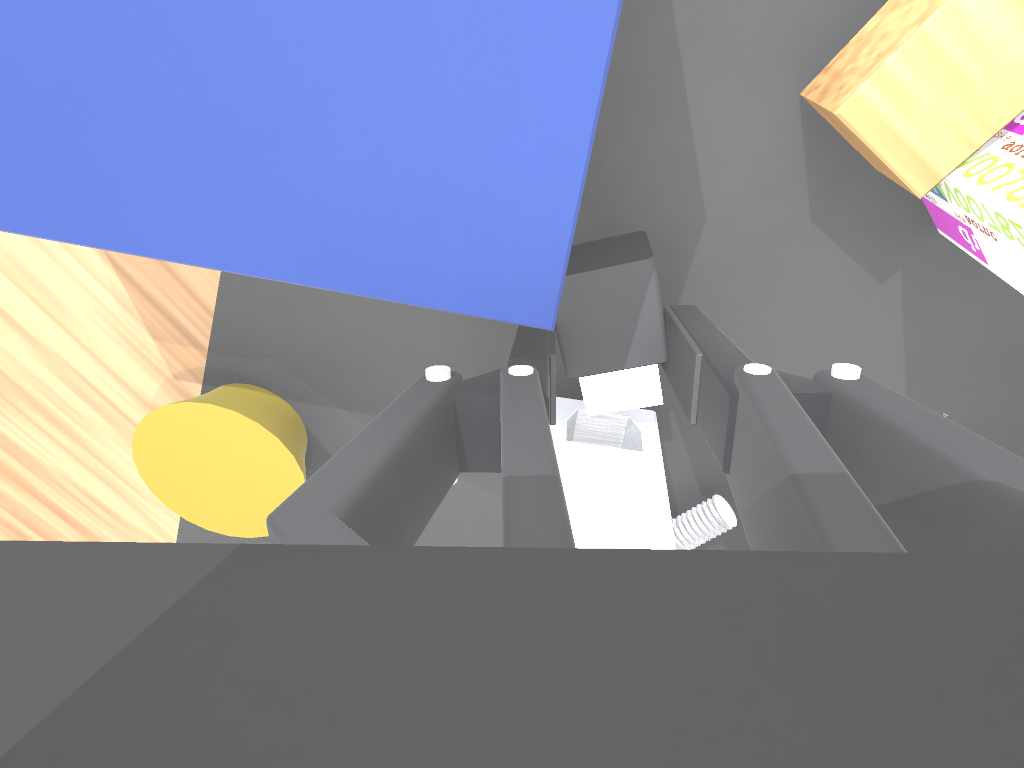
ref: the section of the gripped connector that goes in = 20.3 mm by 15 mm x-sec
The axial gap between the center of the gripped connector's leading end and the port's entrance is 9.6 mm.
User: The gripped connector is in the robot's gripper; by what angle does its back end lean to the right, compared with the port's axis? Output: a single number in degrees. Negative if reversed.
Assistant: -20

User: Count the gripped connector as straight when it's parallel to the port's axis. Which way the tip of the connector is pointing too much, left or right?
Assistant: It points too much to the right.

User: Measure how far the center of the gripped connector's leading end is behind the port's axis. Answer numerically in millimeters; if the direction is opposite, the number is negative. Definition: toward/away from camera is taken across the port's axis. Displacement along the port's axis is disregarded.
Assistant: 4.2

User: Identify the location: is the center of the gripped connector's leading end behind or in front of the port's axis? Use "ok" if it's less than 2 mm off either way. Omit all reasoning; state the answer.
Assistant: behind

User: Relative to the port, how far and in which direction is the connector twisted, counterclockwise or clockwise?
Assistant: It's twisted 2° counterclockwise.

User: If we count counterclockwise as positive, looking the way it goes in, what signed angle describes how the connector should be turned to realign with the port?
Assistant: -2°
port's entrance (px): [604, 429]
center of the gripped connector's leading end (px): [622, 395]
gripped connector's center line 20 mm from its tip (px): [611, 333]
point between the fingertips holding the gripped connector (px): [607, 335]
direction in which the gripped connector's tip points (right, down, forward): [0.25, 0.82, 0.52]
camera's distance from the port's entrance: 17.9 cm
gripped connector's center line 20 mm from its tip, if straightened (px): [638, 332]
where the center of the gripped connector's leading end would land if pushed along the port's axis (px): [616, 423]
